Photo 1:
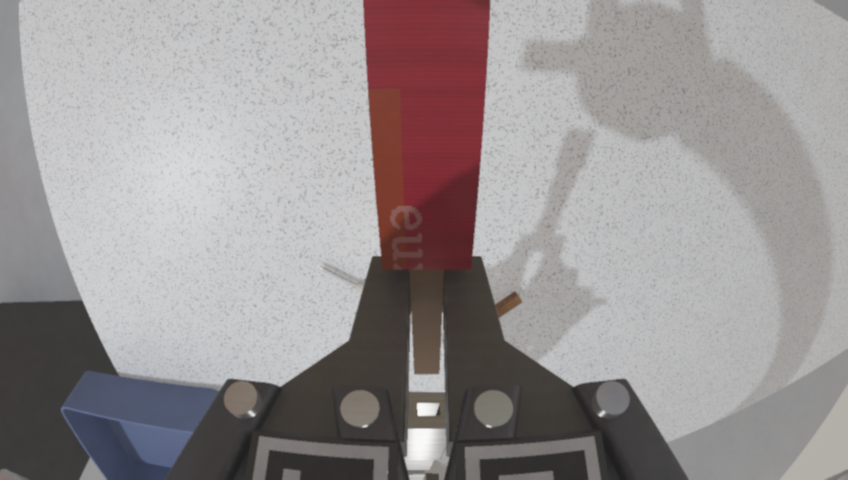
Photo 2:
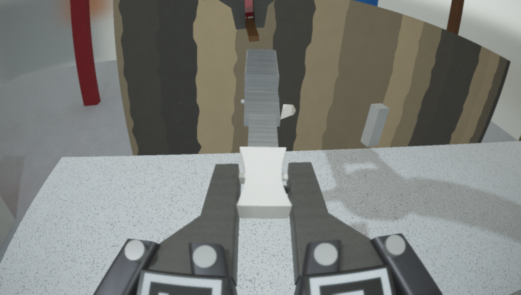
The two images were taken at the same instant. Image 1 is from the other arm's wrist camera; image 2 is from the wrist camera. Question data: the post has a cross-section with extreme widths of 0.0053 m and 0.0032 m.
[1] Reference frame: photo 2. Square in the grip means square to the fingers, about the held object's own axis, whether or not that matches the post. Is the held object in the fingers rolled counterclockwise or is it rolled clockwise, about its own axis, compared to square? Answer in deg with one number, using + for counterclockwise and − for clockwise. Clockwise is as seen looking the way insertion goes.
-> -3

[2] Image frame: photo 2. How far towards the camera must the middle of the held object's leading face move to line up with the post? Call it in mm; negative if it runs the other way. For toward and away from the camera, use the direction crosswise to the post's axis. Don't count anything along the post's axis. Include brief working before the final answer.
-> Photo 2: leading end at (260, 59), post at (254, 39)
Photo 1: leading end at (428, 409), post at (426, 370)
Let g be the gap along the axis, d the offset away from photo 2's camera, and s the offset to the right in photo 2
s ≈ 0.2 mm
In photo 2 it looks 10.0 mm out along the axis: 0.4 g + 0.92 d = 10.0
In photo 1 it looks 10.2 mm out along the axis: 0.54 g - 0.82 d + 0.2 s = 10.2
Solving: g = 21.3 mm, d = 1.6 mm
So: 1.6

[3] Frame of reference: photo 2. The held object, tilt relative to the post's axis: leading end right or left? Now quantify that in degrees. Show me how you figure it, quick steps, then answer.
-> Leading end at (260, 59)
50 mm back along its center line: (262, 135)
If it were straight, that would be at (282, 134)
The difference has a component of 20.1 px left
At about 3.25 px/mm, that's 20.1 / 3.25 = 6.2 mm
Its tail end leans asin(6.2 / 50) = 7° that way, so its leading end points right
So: right, 7 deg

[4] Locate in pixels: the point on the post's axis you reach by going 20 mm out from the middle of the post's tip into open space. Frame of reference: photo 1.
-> (426, 412)

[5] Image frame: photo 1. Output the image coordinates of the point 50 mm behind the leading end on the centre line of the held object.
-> (410, 470)

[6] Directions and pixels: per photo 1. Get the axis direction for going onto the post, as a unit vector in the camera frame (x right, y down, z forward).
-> [0.00, -0.79, -0.62]

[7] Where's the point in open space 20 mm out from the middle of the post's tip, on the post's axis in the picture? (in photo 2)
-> (259, 55)

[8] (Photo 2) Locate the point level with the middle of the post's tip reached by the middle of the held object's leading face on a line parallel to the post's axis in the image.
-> (255, 41)

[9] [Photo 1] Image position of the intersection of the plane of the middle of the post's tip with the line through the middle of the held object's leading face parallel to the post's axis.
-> (429, 364)

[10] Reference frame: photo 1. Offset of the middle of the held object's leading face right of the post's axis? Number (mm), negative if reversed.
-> 0.5

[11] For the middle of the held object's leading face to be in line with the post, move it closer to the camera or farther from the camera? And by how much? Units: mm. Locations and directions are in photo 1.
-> closer, 1.5 mm

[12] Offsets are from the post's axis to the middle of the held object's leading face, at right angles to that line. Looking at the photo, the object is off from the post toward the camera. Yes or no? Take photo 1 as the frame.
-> No
